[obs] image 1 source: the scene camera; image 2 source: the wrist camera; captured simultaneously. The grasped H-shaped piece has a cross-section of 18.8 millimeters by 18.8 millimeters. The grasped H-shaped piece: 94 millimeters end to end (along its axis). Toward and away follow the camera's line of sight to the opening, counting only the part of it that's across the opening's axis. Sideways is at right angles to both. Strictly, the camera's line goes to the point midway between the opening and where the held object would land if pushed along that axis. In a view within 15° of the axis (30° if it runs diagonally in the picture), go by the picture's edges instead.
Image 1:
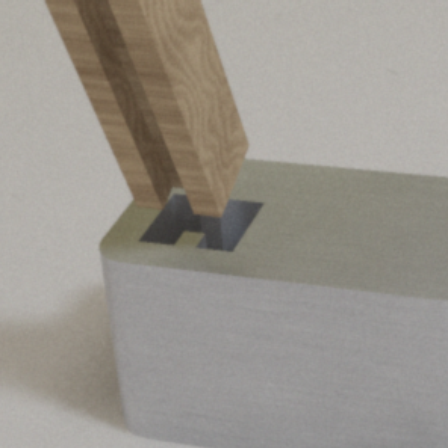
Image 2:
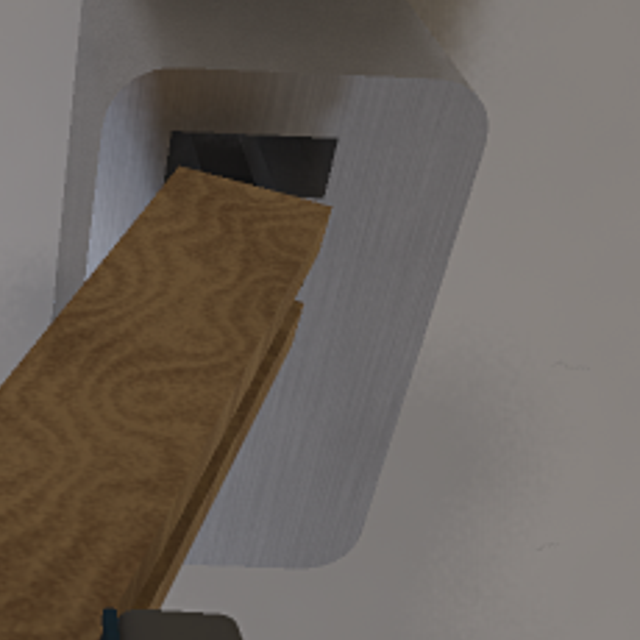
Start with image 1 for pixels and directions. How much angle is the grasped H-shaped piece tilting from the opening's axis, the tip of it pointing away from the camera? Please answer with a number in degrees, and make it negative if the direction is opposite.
22
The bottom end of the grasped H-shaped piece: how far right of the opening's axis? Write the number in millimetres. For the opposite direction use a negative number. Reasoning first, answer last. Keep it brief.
Tip at [194, 178], opening at [202, 221]
Gap along the axis ≈ 11.3 mm
Pushed straight in, it lands at [199, 226]
Its miss has a component of 3.3 px left
Scale that way ≈ 4.72 px/mm
Offset = 3.3 / 4.72 = 0.7 mm
Final answer: -0.7
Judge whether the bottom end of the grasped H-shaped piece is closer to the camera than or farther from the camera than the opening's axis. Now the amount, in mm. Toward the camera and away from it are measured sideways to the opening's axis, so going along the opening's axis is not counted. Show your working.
Image 1: tip at [194, 178], opening at [202, 221]
Image 2: tip at [239, 253], opening at [240, 211]
Let g be the gap along the axis, d the offset away from image 1's camera, and s the offset to the right in image 1
s ≈ -0.7 mm
In image 1 it looks 9.0 mm out along the axis: 0.87 g + 0.49 d = 9.0
In image 2 it looks -1.6 mm across the axis (right is positive): 1.0 d - 0.05 s = -1.6
Solving: g = 11.3 mm, d = -1.6 mm
Final answer: 1.6 mm closer
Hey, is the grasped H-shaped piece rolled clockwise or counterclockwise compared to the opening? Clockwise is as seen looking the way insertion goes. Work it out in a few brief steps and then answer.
Across its tip, its midline runs from [157, 174] to [232, 183]
Matched to the opening, that would run from [157, 175] to [232, 181]
So it's rolled about 2° clockwise
Final answer: Clockwise
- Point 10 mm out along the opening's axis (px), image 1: [198, 180]
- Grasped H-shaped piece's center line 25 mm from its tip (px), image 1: [163, 99]
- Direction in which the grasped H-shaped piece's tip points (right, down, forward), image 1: [0.24, 0.53, 0.81]
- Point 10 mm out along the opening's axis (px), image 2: [252, 249]
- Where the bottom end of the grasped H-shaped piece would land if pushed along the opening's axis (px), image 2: [226, 211]
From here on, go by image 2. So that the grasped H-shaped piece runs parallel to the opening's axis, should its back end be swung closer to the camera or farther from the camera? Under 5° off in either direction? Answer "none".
Farther
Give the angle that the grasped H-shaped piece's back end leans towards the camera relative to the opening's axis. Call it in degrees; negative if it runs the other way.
12
